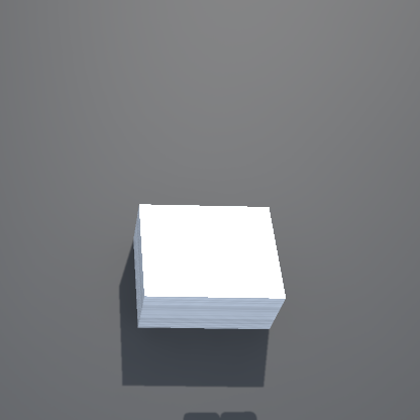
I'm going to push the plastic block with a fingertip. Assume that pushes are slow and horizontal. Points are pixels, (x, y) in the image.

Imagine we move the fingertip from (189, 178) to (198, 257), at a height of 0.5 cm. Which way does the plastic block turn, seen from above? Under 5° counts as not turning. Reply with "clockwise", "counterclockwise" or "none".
none
